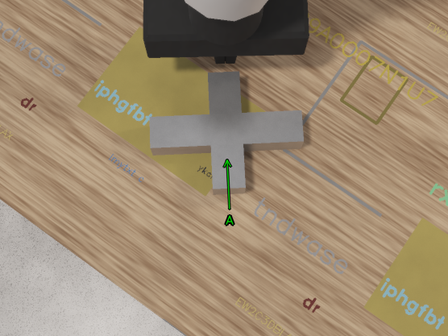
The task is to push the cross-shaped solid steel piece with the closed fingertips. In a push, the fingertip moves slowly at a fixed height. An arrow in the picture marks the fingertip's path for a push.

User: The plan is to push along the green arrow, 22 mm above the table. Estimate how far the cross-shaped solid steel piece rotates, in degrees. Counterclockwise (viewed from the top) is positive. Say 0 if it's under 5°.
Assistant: 0
